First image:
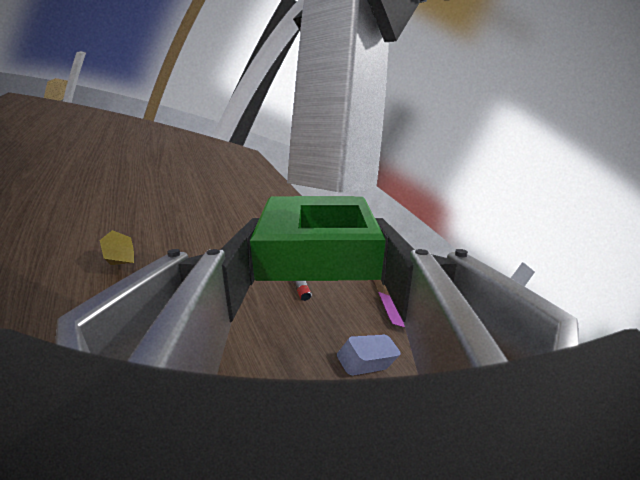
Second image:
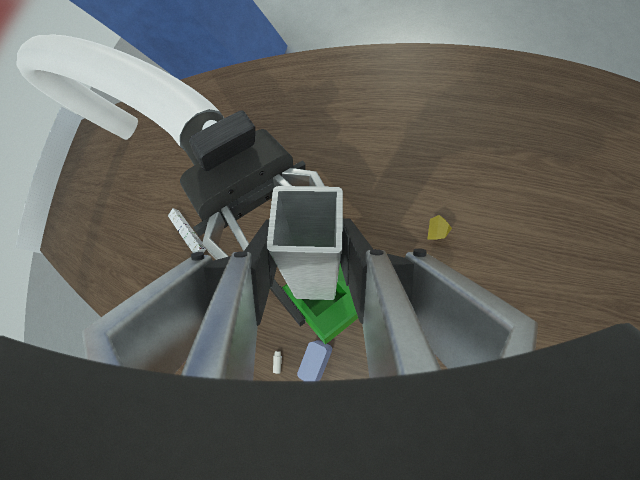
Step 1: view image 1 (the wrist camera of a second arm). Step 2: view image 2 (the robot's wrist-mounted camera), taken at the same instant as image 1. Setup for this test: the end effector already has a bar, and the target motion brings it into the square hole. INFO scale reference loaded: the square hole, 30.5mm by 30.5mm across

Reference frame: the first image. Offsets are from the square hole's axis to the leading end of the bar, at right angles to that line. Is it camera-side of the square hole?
Yes.
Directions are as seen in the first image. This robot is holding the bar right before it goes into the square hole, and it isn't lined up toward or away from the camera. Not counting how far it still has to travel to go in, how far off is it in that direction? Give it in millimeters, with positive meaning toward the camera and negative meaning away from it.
+3.9 mm
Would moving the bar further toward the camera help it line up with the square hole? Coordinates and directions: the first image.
No
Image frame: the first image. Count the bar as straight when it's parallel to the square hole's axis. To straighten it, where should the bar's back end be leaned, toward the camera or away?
It should be leaned toward the camera.
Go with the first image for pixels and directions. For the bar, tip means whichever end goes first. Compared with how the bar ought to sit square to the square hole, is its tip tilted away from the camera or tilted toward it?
Toward it
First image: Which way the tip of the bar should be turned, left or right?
It should be turned to the right.
